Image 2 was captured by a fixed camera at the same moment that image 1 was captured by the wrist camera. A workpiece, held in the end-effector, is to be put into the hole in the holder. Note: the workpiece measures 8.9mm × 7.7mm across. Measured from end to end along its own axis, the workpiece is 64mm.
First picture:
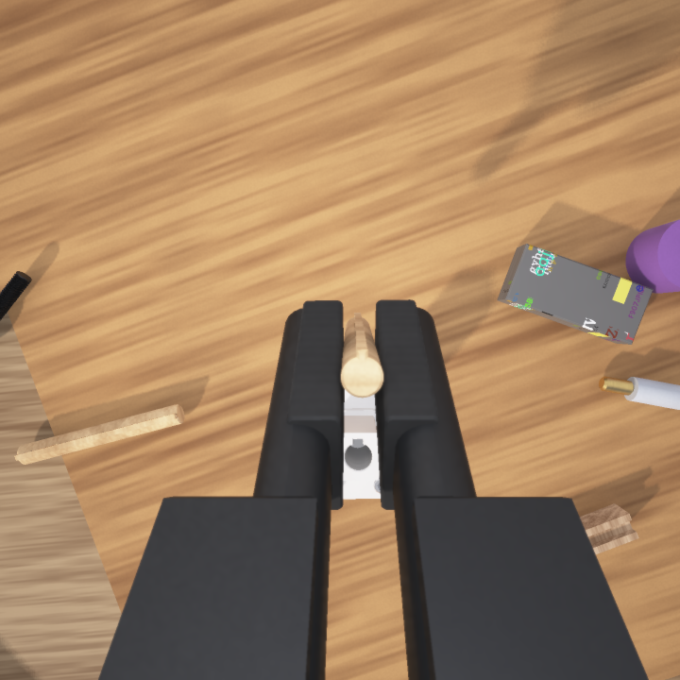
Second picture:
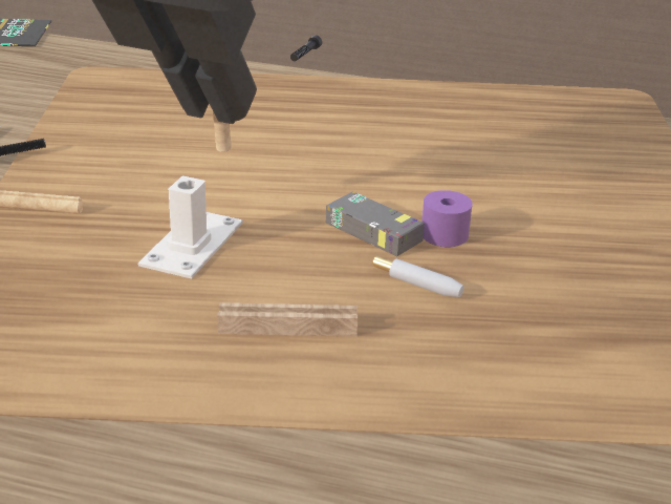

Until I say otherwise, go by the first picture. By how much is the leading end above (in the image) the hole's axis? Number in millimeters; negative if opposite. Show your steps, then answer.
Leading end at (357, 328), hole at (358, 456)
Gap along the axis ≈ 1.5 mm
Pushed straight in, it lands at (357, 328)
Its miss has a component of 128.2 px up in the image
Scale that way ≈ 3.18 px/mm
Offset = 128.2 / 3.18 = 40.3 mm
Final answer: +40.3
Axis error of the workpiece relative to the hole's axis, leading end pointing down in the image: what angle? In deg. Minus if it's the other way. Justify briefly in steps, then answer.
Leading end at (357, 328)
50 mm back along its center line: (360, 362)
If it were straight, that would be at (360, 332)
The difference has a component of 30.0 px down in the image
At about 4.84 px/mm, that's 30.0 / 4.84 = 6.2 mm
Its back end leans asin(6.2 / 50) = 7° that way, so its leading end points up in the image
Final answer: -7
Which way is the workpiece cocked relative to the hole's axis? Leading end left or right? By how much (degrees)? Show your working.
Leading end at (357, 328)
50 mm back along its center line: (360, 362)
If it were straight, that would be at (360, 332)
The difference has a component of 0.8 px right
At about 4.85 px/mm, that's 0.8 / 4.85 = 0.2 mm
Its back end leans asin(0.2 / 50) = 0° that way
Final answer: 0°
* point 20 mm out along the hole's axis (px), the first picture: (359, 477)
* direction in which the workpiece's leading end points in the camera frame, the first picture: [0.02, -0.16, 0.99]
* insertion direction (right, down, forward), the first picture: [0.03, -0.04, 1.00]
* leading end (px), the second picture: (223, 148)
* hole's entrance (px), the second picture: (186, 184)
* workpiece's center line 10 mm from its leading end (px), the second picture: (222, 131)
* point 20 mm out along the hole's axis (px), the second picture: (185, 147)
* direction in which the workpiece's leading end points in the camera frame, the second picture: [0.01, 0.79, 0.62]
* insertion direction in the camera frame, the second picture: [-0.03, 0.85, 0.52]
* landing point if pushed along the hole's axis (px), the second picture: (223, 151)
